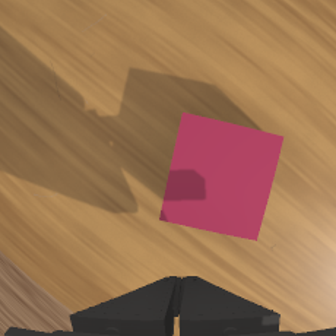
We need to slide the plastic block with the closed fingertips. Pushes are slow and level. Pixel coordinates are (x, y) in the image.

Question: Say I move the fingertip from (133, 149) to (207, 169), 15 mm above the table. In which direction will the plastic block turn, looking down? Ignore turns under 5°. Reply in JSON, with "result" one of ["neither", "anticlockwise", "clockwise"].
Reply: {"result": "neither"}
